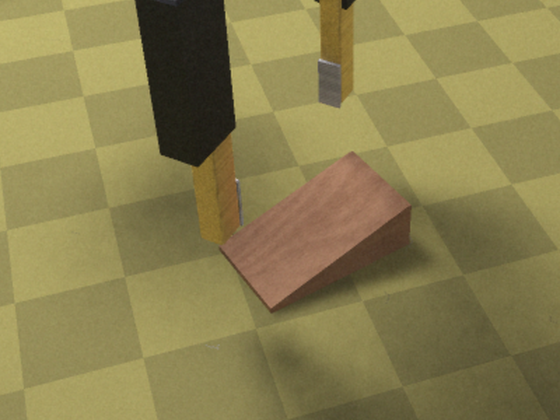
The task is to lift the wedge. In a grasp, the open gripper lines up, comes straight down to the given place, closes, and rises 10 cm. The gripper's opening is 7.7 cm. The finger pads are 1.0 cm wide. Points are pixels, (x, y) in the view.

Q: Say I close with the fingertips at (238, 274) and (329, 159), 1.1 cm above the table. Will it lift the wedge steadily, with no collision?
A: No.
